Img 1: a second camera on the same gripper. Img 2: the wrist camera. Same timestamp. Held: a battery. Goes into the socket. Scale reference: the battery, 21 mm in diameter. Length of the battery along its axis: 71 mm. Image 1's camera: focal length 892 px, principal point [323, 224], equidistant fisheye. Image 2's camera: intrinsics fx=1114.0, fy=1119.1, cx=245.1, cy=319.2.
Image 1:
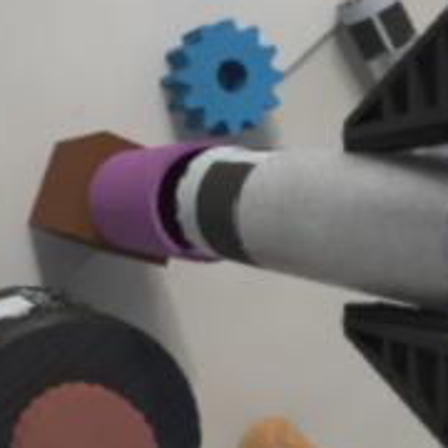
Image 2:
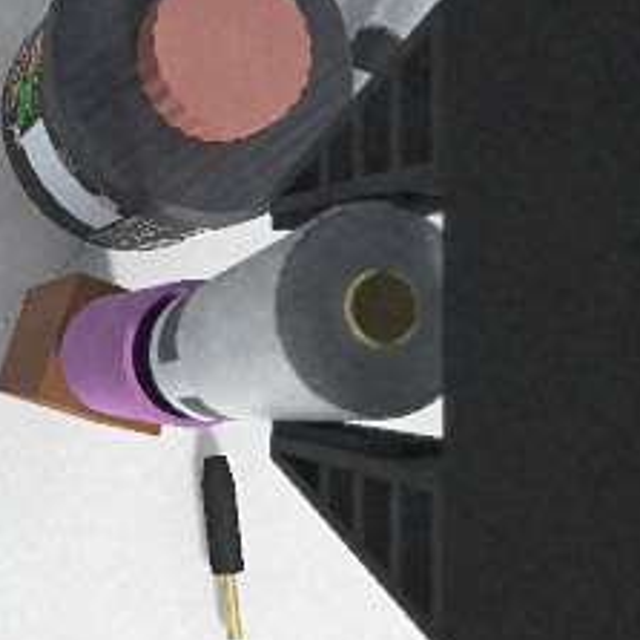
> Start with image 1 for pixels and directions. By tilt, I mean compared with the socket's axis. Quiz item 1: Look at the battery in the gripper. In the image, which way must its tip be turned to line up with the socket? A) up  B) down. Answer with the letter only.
B

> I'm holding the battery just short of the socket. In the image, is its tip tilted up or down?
Up

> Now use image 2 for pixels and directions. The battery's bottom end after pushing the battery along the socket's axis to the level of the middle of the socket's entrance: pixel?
[197, 353]

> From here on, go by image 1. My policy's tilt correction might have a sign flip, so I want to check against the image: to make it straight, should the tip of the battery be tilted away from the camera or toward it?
The tip should be tilted away from the camera.

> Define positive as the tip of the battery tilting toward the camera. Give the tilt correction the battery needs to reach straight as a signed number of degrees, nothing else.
-6.9

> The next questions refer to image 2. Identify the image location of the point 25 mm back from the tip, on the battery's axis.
[257, 342]

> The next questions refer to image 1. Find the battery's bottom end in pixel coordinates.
[224, 202]

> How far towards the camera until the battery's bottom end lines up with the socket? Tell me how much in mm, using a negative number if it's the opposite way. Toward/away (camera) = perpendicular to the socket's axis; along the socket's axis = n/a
0

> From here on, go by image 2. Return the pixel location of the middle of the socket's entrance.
[195, 353]

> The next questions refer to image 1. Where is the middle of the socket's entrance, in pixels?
[208, 201]

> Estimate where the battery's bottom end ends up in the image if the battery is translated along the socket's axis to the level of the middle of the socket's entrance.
[206, 201]

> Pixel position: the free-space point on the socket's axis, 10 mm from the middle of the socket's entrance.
[228, 202]

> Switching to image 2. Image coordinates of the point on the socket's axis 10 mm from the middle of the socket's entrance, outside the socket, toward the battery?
[216, 353]

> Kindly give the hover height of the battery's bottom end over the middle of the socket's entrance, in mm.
9

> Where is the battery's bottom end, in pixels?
[215, 353]

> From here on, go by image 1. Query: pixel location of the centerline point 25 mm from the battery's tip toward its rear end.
[300, 212]
